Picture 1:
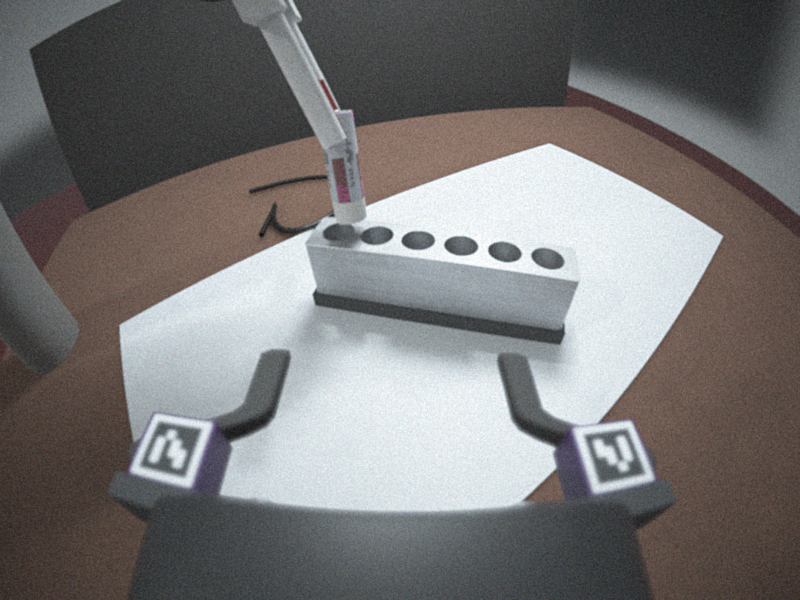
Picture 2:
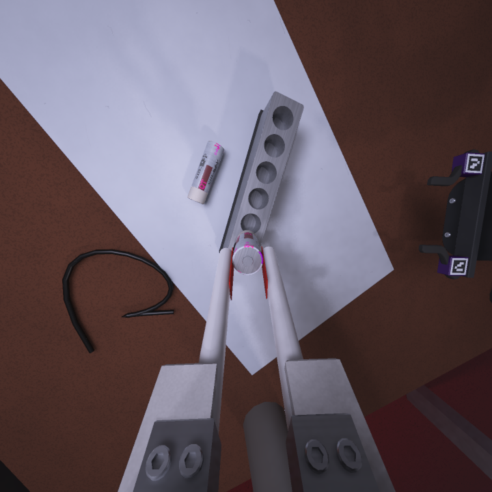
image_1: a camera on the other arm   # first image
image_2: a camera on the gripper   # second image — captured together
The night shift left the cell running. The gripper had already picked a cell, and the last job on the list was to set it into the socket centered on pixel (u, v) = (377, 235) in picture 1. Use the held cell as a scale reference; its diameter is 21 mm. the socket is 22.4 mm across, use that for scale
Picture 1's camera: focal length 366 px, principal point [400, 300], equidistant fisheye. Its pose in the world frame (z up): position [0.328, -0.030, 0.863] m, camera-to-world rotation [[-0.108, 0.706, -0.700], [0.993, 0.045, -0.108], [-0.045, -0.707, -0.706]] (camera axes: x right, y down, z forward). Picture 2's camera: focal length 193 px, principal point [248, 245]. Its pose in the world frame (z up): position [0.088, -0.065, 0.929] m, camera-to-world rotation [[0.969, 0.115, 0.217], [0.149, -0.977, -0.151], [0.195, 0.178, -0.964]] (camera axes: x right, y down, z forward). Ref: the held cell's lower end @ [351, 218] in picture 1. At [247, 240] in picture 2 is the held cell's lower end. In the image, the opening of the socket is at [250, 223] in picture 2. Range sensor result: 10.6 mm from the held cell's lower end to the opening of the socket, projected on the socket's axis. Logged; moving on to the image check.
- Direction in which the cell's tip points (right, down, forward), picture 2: [-0.01, -0.23, 0.97]
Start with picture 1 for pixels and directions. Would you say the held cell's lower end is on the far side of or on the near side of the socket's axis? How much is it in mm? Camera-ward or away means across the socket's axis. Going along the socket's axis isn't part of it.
Far side, 7.8 mm
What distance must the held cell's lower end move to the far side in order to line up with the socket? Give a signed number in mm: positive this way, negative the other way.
-7.8
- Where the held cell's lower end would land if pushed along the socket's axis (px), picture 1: [353, 231]
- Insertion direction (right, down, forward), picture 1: [0.04, 0.71, 0.71]
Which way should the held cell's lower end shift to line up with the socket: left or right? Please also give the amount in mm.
Right, 15.2 mm
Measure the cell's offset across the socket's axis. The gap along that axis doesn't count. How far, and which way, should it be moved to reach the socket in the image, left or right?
15.2 mm right
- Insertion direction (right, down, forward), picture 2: [-0.19, -0.18, 0.96]
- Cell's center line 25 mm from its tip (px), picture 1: [345, 182]
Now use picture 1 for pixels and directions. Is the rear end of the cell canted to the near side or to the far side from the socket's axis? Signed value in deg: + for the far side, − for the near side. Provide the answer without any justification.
11
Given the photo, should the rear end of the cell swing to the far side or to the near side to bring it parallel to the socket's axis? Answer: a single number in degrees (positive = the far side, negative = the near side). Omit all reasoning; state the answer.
-11
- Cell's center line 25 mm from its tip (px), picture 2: [247, 245]
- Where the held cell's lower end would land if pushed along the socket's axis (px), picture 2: [245, 238]
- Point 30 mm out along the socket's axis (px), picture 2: [257, 226]
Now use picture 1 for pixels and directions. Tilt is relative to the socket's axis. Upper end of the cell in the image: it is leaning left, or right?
left
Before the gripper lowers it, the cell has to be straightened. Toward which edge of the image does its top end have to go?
Right
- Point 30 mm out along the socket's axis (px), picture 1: [373, 195]
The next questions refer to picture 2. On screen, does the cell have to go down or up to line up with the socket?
Up
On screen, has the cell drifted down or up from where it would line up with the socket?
Down
